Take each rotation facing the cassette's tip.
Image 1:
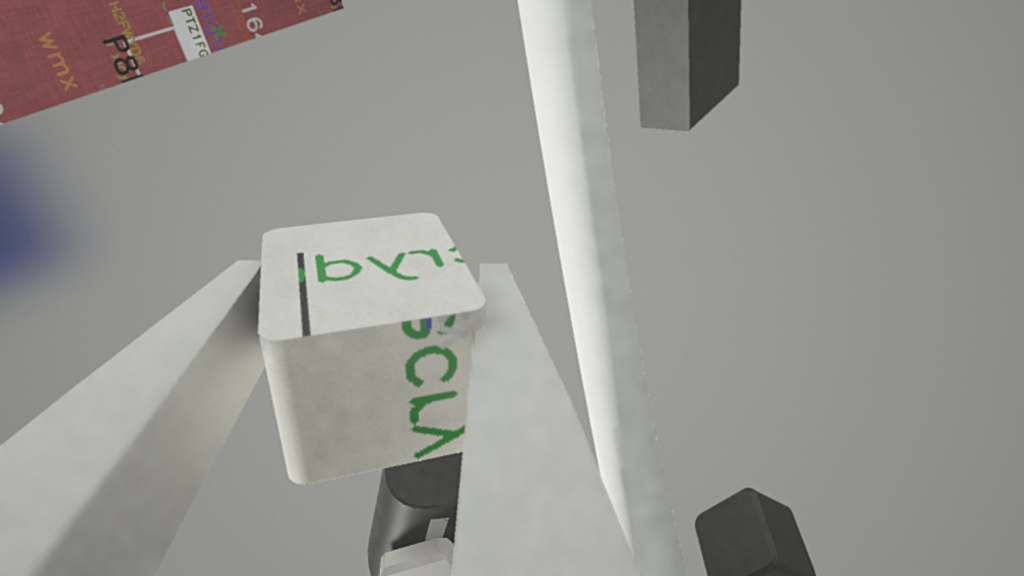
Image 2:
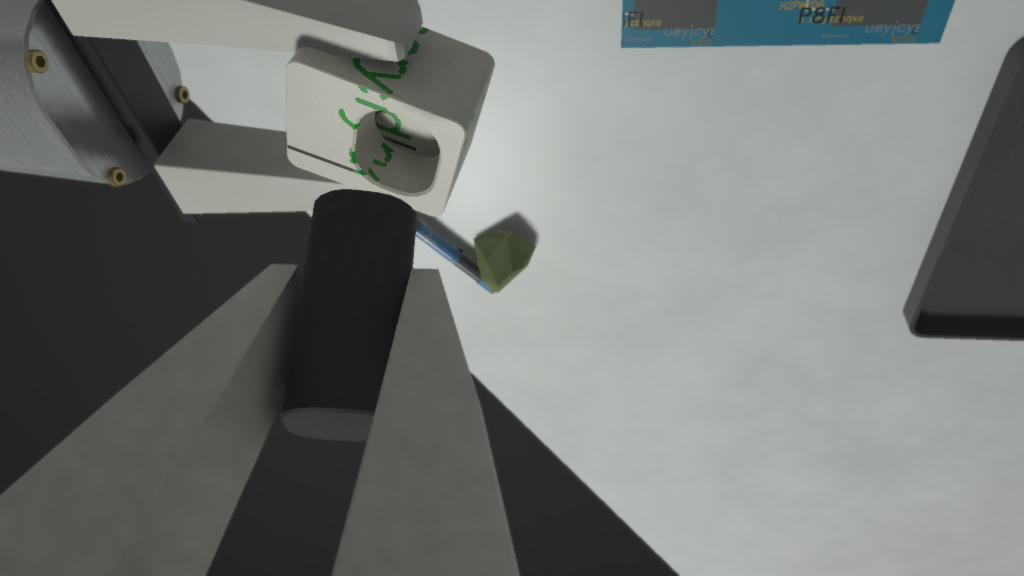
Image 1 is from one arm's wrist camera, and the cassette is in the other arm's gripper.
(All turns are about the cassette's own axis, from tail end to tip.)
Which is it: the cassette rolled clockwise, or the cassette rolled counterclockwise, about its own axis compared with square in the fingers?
Counterclockwise

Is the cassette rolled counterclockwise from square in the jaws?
Yes
